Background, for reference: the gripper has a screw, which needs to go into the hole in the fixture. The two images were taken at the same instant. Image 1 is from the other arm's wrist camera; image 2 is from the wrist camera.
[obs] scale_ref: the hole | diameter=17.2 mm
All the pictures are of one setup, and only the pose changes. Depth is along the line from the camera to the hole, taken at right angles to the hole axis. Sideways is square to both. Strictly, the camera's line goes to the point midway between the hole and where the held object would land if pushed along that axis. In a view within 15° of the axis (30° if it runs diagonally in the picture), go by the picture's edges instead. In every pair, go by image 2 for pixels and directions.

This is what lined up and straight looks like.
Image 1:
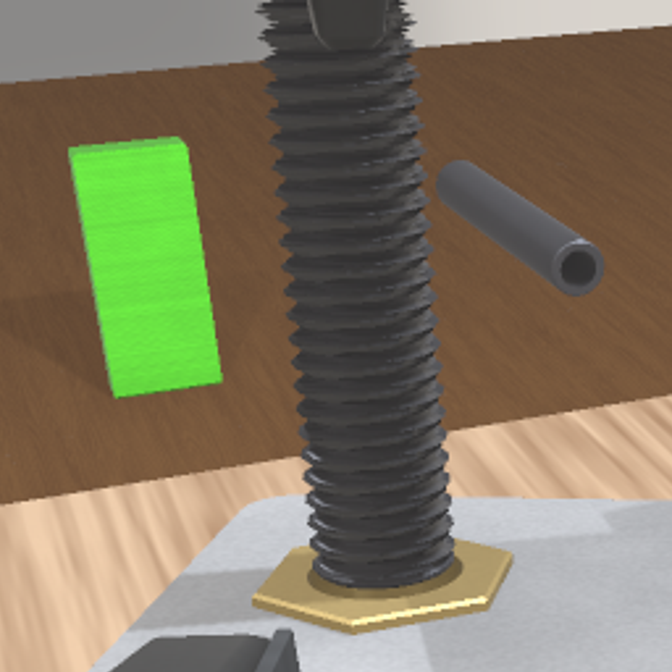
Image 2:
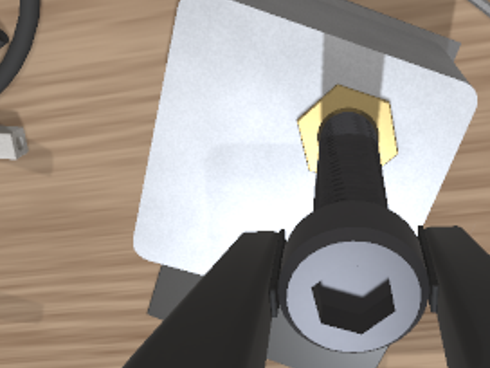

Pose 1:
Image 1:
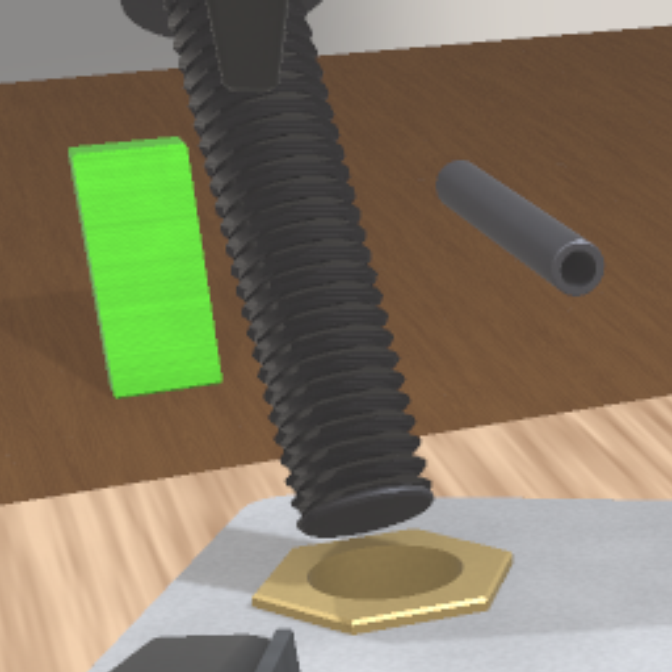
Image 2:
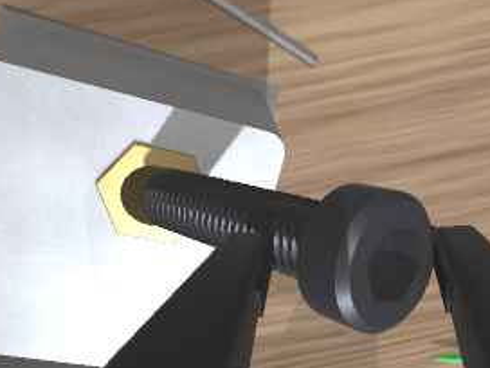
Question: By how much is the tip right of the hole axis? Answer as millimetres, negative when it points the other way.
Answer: 4

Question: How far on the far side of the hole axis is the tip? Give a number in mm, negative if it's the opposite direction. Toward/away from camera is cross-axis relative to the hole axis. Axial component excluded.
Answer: -2

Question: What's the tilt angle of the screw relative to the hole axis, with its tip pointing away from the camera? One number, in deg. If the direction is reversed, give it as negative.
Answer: 19
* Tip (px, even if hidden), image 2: (169, 198)

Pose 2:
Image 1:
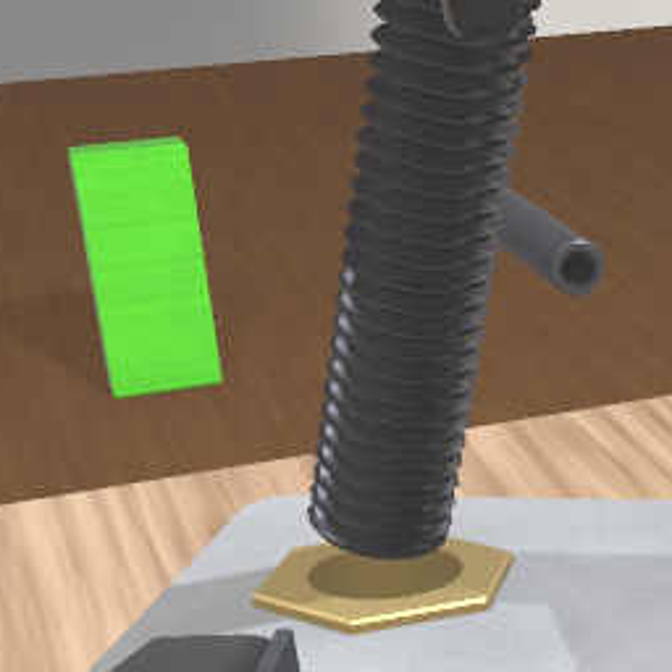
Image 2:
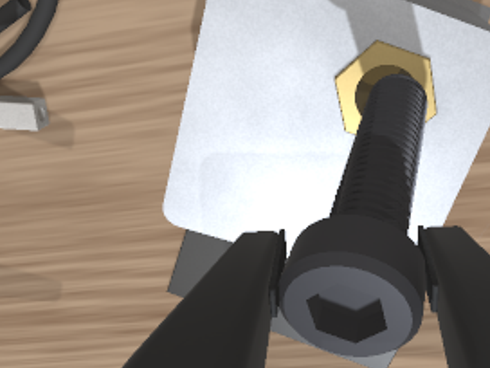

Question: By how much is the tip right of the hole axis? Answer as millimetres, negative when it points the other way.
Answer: 3

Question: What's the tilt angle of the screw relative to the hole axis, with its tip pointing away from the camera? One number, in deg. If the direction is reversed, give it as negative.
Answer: -8
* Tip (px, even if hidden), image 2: (398, 100)

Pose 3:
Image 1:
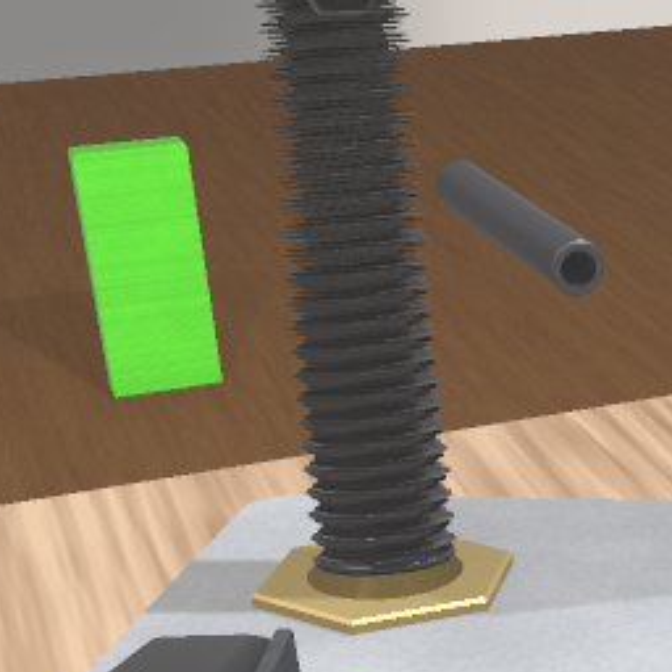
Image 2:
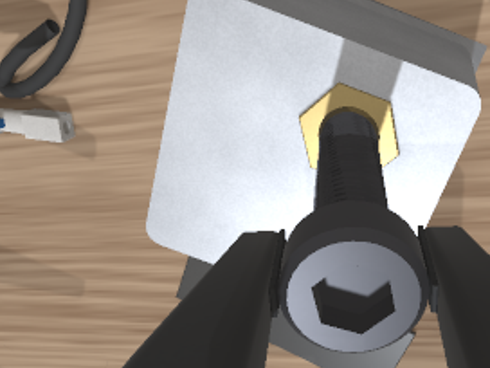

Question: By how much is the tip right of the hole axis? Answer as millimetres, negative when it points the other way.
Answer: 0

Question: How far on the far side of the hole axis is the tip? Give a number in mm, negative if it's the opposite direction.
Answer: 0
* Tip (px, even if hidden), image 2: (348, 138)
